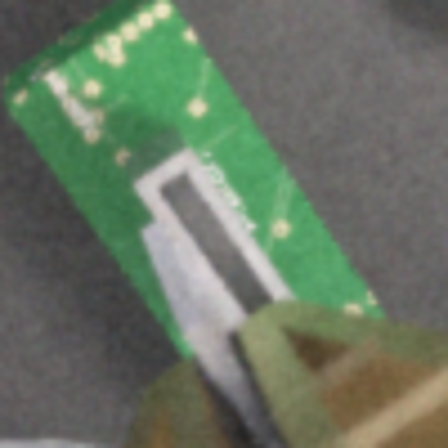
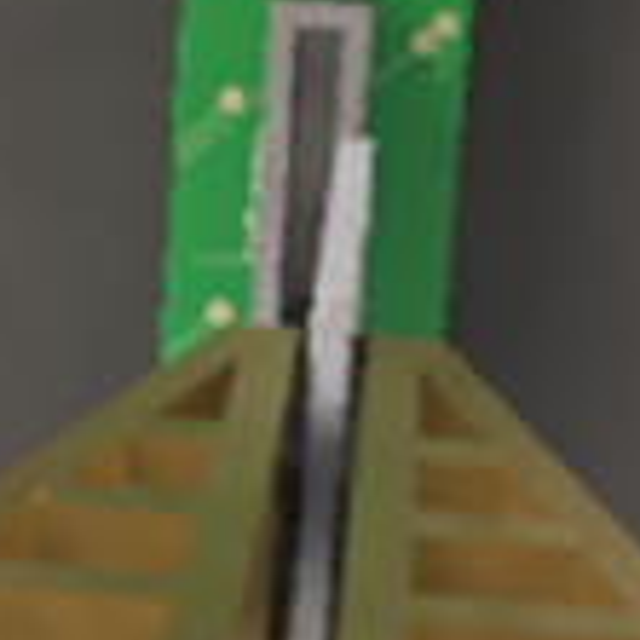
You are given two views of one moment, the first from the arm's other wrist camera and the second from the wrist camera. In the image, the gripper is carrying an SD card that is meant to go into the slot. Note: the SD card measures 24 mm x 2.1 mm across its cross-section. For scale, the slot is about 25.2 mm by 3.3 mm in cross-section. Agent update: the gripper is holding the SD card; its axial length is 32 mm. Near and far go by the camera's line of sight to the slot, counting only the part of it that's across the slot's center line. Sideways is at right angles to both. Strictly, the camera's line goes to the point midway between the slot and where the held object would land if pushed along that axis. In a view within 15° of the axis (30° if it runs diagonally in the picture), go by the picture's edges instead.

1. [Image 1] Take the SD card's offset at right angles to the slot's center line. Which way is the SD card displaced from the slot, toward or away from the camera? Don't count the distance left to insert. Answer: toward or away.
toward

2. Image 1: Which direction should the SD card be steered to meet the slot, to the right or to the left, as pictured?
It should be steered to the right.

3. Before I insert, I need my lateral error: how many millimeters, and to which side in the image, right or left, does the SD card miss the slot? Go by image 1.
3.8 mm, left
